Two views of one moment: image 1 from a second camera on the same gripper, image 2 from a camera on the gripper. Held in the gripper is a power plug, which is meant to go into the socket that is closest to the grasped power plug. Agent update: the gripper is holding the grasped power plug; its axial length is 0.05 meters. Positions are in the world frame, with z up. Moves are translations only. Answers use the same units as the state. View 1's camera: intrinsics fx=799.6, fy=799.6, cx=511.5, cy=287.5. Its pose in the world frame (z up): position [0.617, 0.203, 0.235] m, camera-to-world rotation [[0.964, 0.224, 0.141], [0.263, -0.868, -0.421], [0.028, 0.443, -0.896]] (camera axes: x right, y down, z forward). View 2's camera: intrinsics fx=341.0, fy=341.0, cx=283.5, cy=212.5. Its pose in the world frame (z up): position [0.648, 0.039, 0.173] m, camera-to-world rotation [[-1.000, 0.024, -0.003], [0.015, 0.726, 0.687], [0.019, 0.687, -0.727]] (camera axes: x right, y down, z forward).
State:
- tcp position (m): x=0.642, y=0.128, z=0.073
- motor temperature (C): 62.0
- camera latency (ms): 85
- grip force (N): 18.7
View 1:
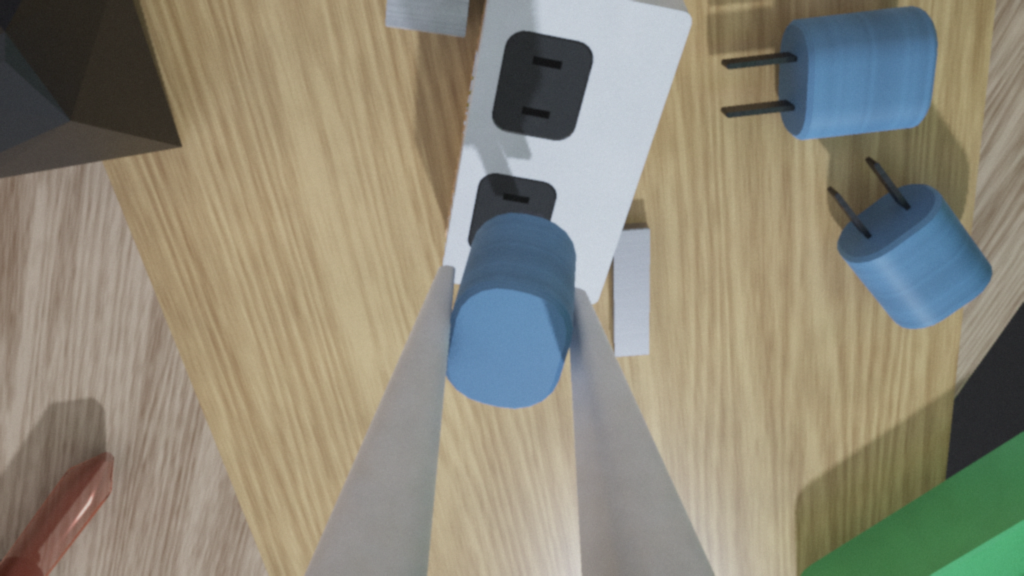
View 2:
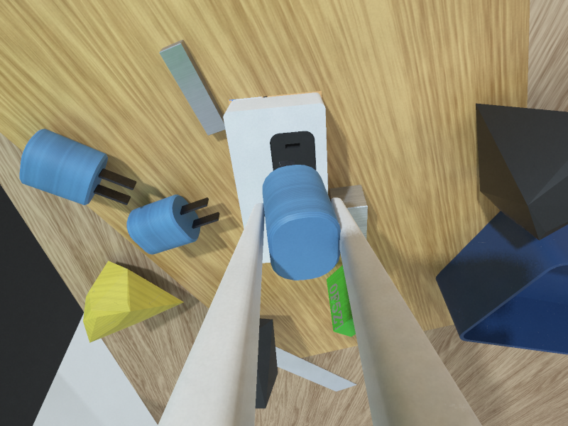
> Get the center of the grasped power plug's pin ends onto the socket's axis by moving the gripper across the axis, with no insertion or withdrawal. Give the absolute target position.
x=0.639, y=0.125, z=0.072
